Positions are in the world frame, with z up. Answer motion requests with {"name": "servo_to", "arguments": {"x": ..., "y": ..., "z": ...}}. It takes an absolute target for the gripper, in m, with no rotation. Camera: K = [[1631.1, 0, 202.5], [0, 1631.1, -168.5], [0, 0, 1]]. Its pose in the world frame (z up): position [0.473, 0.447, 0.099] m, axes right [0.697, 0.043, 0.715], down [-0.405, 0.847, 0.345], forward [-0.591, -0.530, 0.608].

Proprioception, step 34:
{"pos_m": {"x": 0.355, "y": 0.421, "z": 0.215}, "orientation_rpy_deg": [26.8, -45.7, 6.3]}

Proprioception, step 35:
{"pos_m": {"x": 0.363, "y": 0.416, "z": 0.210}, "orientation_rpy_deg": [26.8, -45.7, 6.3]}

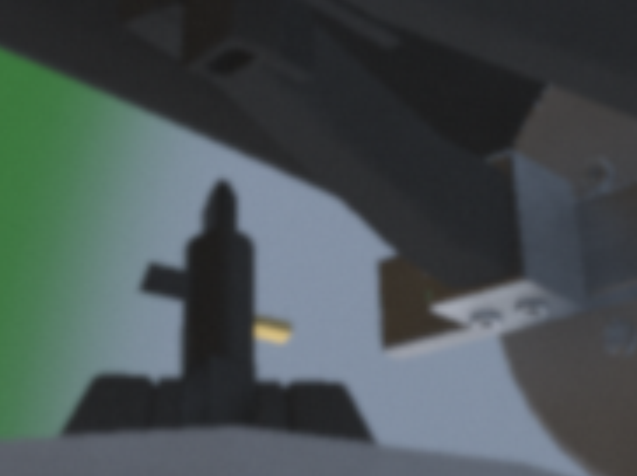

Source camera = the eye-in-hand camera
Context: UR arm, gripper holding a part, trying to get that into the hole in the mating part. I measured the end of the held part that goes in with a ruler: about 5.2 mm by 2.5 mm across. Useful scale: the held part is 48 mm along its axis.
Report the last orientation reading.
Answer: [26.8, -45.7, 6.3]
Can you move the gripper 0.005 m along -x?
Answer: {"name": "servo_to", "arguments": {"x": 0.358, "y": 0.416, "z": 0.210}}
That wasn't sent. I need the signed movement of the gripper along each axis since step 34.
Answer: {"x": 0.008, "y": -0.005, "z": -0.005}
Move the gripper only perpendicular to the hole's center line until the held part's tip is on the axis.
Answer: {"name": "servo_to", "arguments": {"x": 0.368, "y": 0.416, "z": 0.206}}
